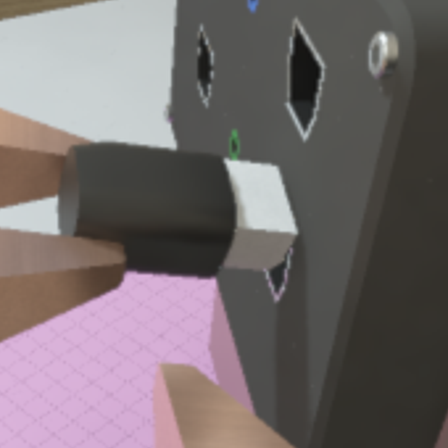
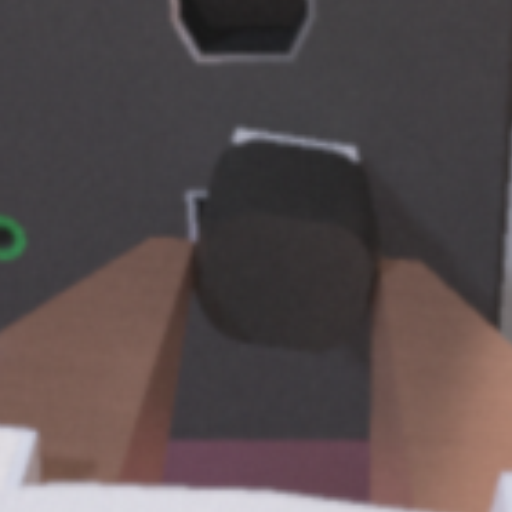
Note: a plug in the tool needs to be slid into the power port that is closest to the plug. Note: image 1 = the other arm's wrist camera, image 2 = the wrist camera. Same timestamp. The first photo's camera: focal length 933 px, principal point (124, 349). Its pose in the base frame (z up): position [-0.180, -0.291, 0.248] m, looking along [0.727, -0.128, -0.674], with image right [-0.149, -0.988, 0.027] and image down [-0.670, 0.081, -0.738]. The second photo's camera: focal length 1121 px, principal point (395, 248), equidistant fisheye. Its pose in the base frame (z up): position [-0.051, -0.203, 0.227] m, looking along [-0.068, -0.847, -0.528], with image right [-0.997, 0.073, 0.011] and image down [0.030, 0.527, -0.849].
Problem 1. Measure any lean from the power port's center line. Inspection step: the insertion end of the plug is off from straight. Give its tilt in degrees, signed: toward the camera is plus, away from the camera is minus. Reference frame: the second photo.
-12°
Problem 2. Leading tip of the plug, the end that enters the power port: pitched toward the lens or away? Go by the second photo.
Away
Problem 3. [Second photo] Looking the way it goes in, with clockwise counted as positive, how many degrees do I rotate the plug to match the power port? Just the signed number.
-11
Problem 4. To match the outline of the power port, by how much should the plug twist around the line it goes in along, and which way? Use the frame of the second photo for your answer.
Anticlockwise, 11°.
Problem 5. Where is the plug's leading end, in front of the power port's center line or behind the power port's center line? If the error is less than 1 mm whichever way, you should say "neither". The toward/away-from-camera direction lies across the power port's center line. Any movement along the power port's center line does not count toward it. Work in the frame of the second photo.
In front
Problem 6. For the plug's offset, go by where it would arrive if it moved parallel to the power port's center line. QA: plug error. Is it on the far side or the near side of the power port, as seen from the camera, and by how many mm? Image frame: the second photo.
Near side, 11.0 mm
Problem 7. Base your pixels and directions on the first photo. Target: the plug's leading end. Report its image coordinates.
(275, 223)
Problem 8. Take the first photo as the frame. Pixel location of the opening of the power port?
(274, 251)
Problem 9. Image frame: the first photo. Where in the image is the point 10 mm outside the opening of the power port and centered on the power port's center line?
(222, 253)
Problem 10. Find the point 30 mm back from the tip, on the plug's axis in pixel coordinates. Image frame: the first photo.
(113, 206)
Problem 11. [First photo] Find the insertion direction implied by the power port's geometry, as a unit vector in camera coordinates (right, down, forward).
[0.99, -0.05, 0.10]
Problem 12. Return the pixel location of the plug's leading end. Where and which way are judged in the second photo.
(288, 180)
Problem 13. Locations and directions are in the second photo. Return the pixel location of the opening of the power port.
(254, 235)
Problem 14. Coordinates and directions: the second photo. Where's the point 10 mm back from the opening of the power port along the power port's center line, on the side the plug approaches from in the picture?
(249, 272)
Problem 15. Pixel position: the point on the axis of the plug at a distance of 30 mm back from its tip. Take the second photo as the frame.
(286, 258)
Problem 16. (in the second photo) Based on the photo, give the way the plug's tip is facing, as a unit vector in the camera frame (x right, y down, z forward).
[-0.08, -0.35, 0.93]
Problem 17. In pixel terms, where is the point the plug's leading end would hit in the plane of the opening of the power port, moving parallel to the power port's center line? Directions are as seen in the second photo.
(289, 172)
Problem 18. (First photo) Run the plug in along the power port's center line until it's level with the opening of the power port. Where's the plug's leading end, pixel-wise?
(288, 223)
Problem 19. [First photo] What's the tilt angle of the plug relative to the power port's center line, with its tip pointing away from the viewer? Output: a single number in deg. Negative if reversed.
9
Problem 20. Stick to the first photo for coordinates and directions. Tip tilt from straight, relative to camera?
9° away from the camera.
